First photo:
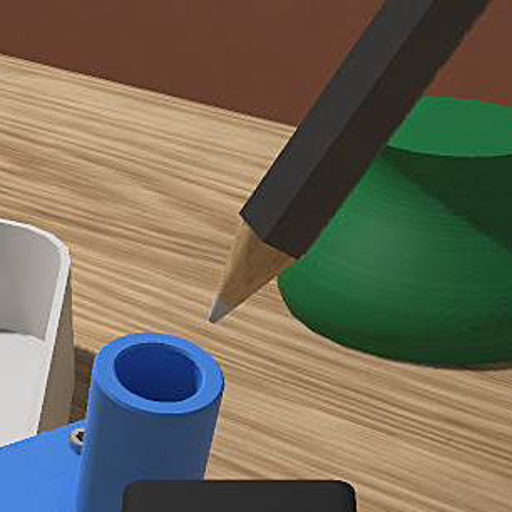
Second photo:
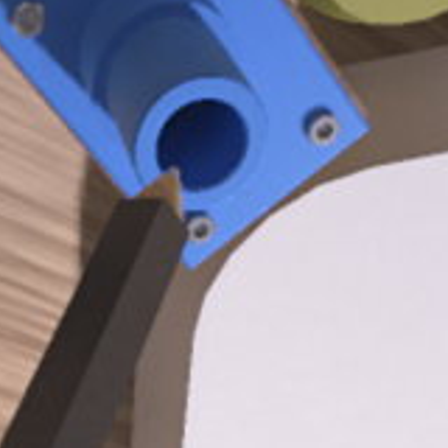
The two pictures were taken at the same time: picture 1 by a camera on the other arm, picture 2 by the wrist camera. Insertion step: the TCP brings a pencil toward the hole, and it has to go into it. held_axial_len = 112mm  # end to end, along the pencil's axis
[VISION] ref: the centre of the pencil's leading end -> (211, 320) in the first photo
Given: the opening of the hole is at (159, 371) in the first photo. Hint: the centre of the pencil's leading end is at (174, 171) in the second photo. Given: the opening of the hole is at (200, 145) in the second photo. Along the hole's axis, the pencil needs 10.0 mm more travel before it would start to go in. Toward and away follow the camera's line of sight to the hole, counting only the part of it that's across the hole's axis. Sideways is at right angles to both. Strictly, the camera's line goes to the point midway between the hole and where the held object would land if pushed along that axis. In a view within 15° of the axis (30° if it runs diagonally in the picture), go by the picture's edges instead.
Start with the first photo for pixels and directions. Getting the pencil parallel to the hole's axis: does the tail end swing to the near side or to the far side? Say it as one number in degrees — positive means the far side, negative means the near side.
-10
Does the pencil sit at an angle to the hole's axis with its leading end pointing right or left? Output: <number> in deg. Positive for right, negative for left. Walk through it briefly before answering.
Leading end at (211, 320)
30 mm back along its center line: (352, 122)
If it were straight, that would be at (257, 100)
The difference has a component of 99.8 px right
At about 8.98 px/mm, that's 99.8 / 8.98 = 11.1 mm
Its tail end leans asin(11.1 / 30) = 22° that way, so its leading end points left
=> -22
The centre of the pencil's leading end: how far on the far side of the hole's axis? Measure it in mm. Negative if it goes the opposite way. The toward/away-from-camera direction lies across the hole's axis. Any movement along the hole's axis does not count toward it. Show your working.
The first photo: leading end at (211, 320), hole at (159, 371)
The second photo: leading end at (174, 171), hole at (200, 145)
Let g be the gap along the axis, d the offset away from the first photo's camera, and s the offset to the right in the first photo
s ≈ 5.2 mm
In the first photo it looks 7.4 mm out along the axis: 0.78 g + 0.62 d - 0.01 s = 7.4
In the second photo it looks -4.0 mm across the axis (right is positive): -0.55 d - 0.84 s = -4.0
Solving: g = 10.1 mm, d = -0.7 mm
=> -0.7
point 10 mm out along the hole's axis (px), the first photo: (171, 309)
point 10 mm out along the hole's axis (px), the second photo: (216, 175)
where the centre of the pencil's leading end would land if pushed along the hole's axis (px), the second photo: (160, 141)
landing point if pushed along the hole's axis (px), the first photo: (198, 382)
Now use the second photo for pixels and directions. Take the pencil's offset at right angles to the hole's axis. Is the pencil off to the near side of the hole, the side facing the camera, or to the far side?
near
